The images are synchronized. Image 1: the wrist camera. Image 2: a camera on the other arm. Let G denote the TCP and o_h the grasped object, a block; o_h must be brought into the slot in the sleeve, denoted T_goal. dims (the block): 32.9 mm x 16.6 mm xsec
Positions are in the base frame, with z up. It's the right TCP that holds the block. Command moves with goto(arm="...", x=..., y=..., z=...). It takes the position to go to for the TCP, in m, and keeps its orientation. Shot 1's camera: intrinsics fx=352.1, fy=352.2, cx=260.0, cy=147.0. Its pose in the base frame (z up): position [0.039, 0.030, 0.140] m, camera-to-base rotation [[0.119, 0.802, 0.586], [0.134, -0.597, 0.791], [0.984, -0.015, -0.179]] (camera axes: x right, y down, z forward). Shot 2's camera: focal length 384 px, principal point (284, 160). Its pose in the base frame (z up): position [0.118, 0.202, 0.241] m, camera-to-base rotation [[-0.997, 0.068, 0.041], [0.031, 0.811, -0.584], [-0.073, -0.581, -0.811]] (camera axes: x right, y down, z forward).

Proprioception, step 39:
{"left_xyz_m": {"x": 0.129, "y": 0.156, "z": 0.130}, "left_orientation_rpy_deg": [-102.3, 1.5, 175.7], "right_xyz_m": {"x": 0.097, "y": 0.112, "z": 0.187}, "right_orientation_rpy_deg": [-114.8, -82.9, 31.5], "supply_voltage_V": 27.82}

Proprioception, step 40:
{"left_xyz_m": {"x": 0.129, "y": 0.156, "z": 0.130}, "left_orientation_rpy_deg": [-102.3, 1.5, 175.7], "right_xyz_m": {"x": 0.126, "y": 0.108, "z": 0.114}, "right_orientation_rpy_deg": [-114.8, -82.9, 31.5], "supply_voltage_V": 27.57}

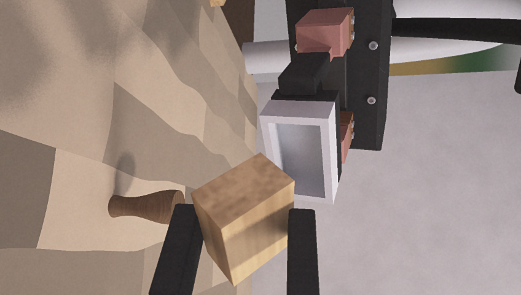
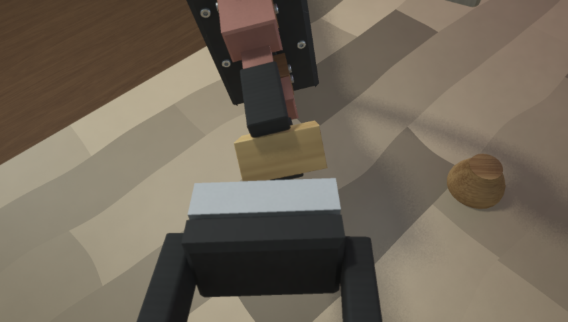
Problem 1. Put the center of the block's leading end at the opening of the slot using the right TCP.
goto(arm="right", x=0.130, y=0.134, z=0.119)

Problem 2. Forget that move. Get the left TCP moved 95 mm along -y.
goto(arm="left", x=0.129, y=0.061, z=0.130)
